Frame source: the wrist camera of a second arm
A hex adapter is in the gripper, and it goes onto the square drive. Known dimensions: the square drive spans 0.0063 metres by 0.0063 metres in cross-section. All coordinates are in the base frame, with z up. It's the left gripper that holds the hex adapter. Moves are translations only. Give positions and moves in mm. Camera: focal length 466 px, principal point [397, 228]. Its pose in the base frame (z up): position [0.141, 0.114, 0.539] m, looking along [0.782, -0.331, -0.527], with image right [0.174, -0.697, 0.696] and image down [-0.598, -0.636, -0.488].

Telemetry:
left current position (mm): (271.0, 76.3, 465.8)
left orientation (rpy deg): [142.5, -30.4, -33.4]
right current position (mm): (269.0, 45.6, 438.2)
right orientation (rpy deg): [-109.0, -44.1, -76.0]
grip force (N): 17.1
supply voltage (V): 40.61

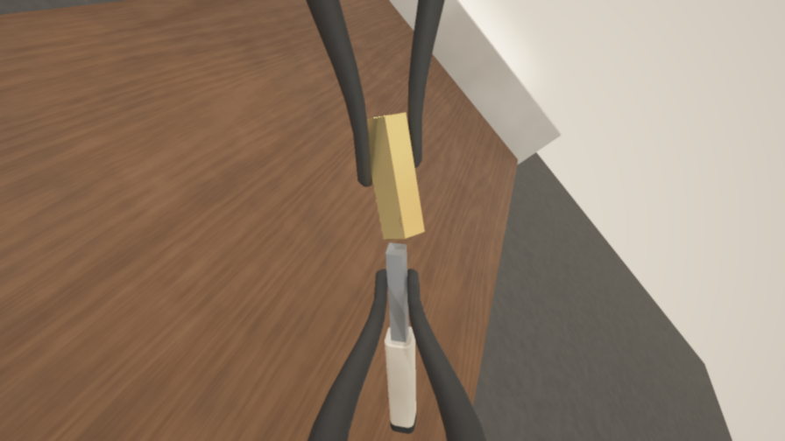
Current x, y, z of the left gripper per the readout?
(271.0, 76.3, 465.8)
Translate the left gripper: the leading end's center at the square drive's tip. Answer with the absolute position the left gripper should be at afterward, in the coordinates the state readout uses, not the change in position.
(272.2, 72.3, 458.1)
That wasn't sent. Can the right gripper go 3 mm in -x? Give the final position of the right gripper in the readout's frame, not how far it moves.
(266.0, 45.6, 438.2)
